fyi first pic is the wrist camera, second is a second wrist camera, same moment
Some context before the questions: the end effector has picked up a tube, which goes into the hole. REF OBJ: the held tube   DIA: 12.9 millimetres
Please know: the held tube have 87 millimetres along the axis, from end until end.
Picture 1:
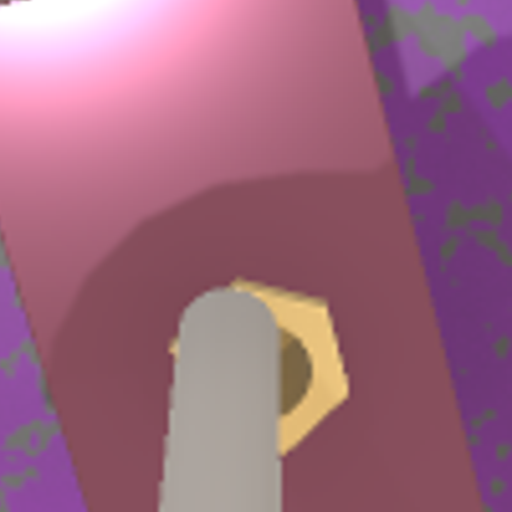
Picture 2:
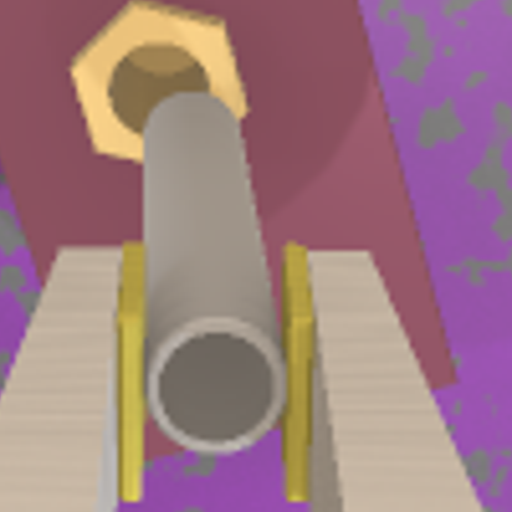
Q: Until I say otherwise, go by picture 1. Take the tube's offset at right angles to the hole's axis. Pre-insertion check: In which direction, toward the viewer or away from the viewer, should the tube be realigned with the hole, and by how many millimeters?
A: Away from the viewer, 6 mm

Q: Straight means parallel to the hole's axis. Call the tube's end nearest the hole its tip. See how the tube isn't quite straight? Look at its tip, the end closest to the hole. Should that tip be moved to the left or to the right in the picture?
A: Left

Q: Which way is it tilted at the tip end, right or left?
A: right

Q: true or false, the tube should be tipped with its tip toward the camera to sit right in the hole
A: false

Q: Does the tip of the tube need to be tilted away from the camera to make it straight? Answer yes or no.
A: yes

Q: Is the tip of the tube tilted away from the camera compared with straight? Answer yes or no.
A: no

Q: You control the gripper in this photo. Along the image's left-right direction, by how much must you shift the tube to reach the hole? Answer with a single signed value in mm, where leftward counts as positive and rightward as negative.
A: -4 mm
